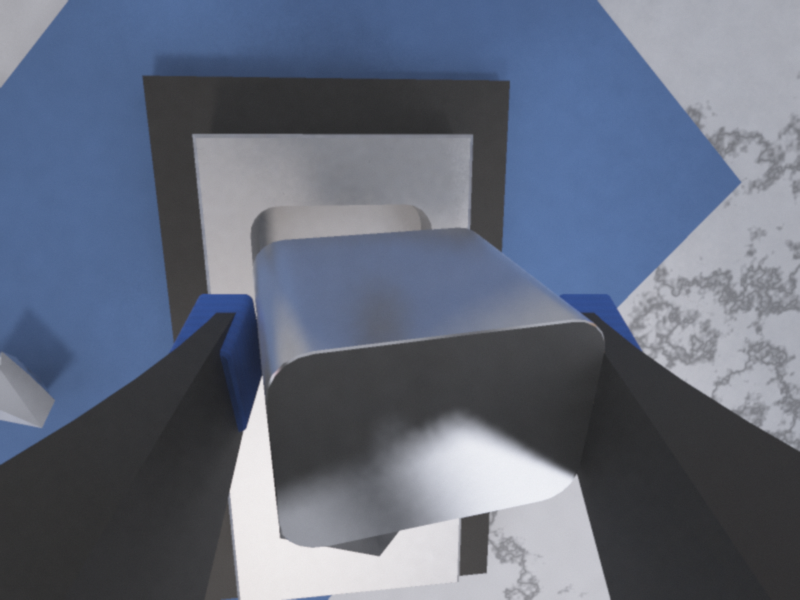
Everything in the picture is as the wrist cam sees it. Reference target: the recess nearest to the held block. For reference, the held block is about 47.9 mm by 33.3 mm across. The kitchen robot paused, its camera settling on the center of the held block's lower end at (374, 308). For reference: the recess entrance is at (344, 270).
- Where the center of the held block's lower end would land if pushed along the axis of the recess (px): (360, 269)
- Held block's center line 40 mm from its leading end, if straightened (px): (399, 383)
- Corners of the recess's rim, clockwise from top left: (248, 206), (432, 204), (431, 327), (257, 334)
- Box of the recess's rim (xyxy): [248, 204, 432, 334]
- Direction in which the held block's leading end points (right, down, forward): [-0.27, -0.43, 0.87]

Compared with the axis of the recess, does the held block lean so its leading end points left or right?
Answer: Left

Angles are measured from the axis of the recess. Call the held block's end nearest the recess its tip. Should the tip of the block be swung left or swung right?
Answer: It should be swung right.

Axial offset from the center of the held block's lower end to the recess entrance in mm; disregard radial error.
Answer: Hard to tell from nearly end-on: about 42 to 59 mm. A look from the side would help.
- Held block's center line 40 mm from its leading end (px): (437, 425)

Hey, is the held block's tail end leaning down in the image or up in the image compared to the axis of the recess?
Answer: Down
